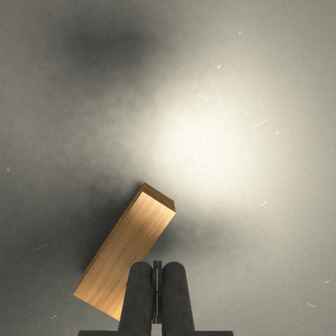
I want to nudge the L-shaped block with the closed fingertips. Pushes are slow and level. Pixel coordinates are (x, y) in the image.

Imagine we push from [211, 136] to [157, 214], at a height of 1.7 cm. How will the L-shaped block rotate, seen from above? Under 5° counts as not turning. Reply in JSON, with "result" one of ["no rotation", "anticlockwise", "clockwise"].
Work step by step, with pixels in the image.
In the image, it goes mostly down.
The center of mass is at [126, 256]. Projected to the push's height, it's at [125, 260].
The push's line passes through the center of mass.
Pushing down, through the center of mass, slides it with almost no turn.
Answer: {"result": "no rotation"}
